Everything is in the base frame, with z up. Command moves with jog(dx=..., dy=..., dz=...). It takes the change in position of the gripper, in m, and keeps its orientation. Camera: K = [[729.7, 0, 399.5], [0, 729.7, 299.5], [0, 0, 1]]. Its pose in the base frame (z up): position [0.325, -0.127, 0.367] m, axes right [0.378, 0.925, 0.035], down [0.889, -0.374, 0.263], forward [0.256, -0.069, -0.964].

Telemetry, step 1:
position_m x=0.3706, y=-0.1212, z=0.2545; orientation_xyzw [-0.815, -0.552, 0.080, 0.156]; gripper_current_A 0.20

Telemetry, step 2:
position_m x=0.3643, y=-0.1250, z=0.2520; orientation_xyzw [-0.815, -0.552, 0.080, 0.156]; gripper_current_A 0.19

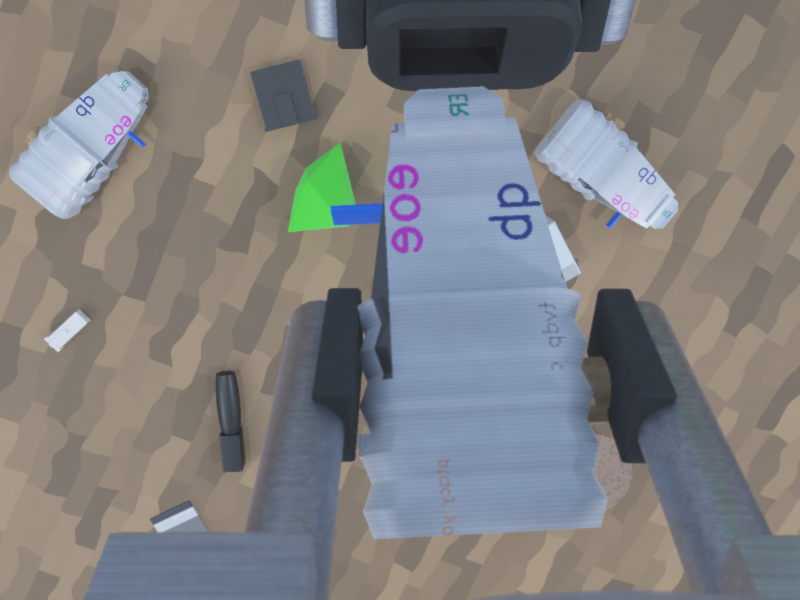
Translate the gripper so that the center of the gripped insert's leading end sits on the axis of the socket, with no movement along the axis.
jog(dx=0.0020, dy=0.0003, dz=-0.0026)
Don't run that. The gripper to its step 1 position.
jog(dx=0.0063, dy=0.0038, dz=0.0025)
